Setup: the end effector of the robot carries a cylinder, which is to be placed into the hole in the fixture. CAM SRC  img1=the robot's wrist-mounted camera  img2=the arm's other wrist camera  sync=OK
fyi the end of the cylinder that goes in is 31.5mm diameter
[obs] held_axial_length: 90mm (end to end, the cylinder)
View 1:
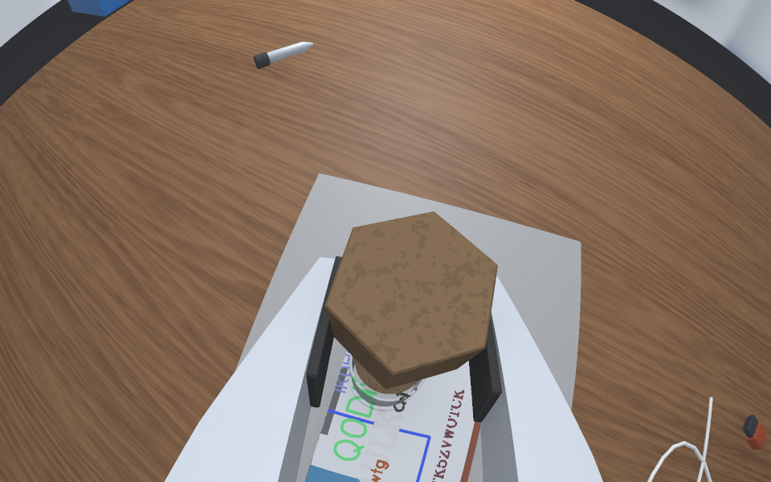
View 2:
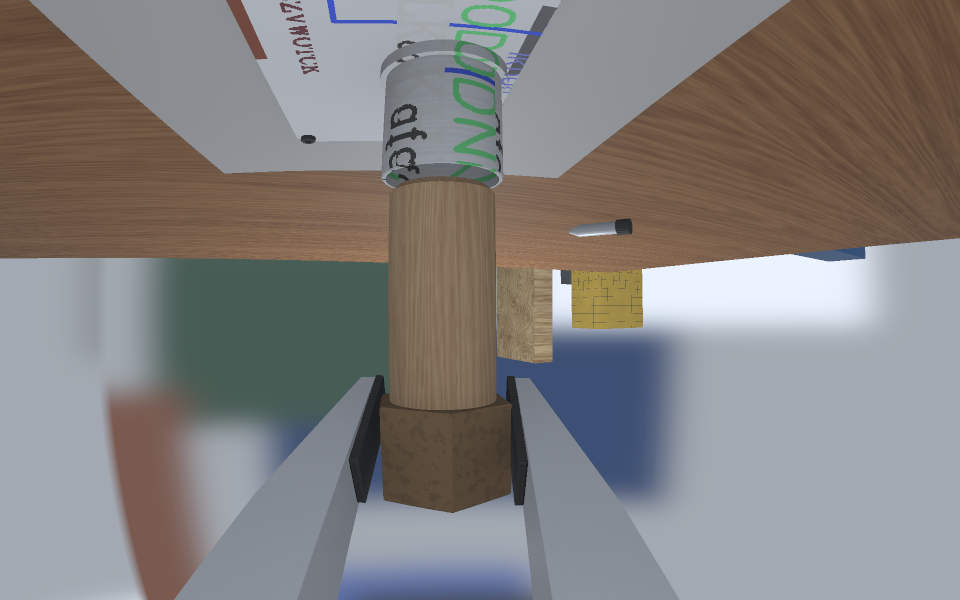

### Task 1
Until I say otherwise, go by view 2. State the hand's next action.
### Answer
It's lined up and straight, so guide it straight in.
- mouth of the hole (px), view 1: [389, 362]
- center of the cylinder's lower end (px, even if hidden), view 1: [389, 360]
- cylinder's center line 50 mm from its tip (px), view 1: [400, 331]
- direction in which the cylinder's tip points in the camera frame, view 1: [-0.04, 0.49, 0.87]
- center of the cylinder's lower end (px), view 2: [442, 189]
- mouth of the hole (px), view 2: [442, 180]
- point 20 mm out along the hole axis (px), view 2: [441, 246]
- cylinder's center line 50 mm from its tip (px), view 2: [442, 357]
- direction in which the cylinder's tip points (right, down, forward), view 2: [0.00, -1.00, 0.02]
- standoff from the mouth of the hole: 2.6 mm
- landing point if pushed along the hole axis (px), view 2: [442, 180]
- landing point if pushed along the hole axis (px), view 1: [389, 361]
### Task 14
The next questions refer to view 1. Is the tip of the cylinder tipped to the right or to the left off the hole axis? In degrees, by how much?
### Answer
0°
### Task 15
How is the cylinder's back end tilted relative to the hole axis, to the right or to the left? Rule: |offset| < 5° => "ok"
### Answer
ok
